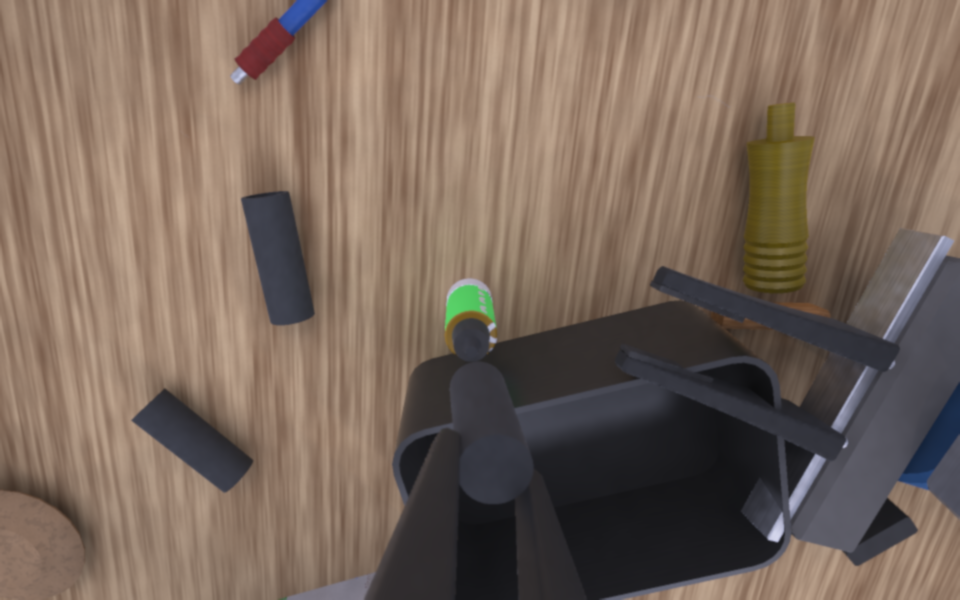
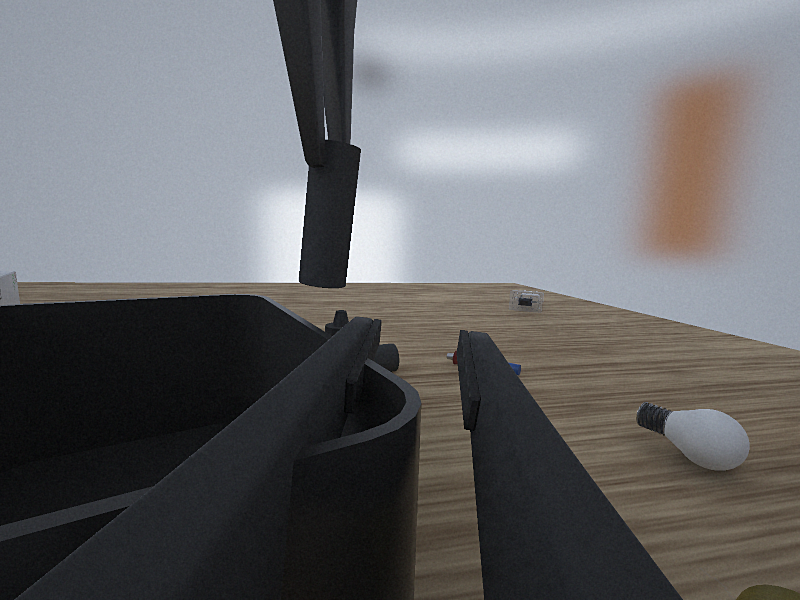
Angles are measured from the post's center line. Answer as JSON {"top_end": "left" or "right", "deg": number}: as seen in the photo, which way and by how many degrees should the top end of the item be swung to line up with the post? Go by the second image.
{"top_end": "left", "deg": 6}

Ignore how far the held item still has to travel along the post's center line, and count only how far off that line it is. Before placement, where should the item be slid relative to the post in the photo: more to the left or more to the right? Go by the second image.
It should be slid more to the right.

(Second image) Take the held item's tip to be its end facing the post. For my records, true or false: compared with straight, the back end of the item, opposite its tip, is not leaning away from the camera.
True

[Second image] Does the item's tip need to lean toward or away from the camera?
It needs to lean toward the camera.

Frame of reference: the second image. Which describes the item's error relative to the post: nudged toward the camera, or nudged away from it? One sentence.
It's nudged toward the camera.

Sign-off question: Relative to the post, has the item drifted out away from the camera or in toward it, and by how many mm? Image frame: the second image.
In toward the camera, 2.7 mm
